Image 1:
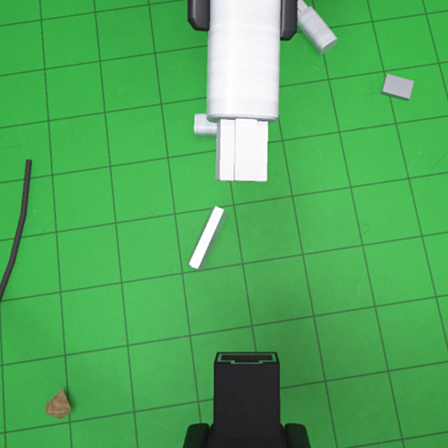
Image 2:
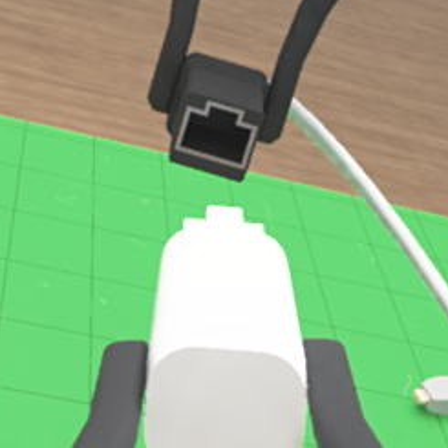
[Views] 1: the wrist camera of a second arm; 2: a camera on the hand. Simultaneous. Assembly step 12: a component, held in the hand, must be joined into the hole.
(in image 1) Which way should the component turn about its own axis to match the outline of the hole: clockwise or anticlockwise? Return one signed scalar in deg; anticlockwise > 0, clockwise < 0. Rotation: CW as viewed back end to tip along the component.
-12

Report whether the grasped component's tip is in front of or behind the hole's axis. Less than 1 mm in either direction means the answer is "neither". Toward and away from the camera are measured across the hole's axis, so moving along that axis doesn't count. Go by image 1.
neither

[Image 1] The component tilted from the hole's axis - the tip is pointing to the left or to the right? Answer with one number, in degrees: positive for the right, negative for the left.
-1

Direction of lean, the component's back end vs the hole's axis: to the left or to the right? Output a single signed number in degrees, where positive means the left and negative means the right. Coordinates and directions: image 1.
-1

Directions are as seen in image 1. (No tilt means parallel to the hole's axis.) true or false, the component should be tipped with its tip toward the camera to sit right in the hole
true

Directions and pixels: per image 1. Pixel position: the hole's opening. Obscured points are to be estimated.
(246, 357)

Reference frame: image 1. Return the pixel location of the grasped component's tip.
(240, 181)

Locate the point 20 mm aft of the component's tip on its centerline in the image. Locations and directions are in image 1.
(242, 101)

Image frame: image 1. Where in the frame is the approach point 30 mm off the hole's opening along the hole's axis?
(246, 233)

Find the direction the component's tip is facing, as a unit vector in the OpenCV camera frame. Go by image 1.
[-0.02, 1.00, 0.01]

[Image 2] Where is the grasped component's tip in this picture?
(221, 243)

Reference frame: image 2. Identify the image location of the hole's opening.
(215, 137)

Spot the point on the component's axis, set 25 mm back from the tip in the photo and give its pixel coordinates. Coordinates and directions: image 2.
(223, 309)

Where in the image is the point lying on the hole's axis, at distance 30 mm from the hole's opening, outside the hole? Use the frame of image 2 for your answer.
(213, 203)

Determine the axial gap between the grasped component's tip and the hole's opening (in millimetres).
43.0

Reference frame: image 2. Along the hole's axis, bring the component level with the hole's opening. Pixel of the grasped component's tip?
(223, 141)

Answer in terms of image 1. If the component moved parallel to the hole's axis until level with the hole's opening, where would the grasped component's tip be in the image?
(240, 357)
